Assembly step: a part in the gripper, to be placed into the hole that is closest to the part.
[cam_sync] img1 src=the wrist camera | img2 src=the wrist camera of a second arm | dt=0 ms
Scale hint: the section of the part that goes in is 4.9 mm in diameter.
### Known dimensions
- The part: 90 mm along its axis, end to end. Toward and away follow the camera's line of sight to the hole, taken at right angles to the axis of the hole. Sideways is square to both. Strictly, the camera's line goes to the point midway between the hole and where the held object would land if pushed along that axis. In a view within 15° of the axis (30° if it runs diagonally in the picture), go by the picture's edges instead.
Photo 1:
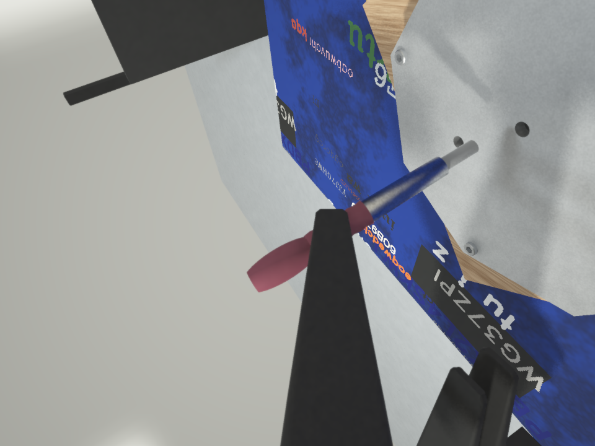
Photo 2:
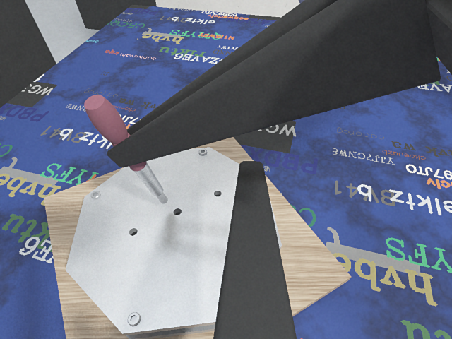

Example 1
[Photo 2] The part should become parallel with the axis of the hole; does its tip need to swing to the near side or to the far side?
near side
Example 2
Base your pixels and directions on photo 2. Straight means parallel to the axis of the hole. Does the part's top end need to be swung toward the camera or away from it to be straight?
The top end needs to be swung away from the camera.
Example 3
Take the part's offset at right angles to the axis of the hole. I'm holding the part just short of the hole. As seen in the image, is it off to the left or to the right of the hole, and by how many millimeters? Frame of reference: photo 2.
To the left, 6.1 mm
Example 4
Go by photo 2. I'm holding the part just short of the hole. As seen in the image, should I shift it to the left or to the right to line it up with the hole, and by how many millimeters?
To the right, 6.1 mm
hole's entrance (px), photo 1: (522, 129)
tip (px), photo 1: (473, 145)
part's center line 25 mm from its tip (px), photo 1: (414, 182)
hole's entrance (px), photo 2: (177, 211)
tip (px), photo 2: (164, 200)
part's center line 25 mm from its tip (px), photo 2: (151, 182)
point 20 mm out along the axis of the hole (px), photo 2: (172, 194)
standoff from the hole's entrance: 16.0 mm
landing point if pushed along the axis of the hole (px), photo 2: (168, 214)
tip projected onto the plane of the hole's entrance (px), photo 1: (506, 128)
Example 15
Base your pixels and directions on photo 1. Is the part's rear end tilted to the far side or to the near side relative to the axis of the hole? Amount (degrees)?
11° to the far side
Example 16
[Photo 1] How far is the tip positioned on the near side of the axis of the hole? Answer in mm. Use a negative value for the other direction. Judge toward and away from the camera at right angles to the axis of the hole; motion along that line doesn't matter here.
-5.4
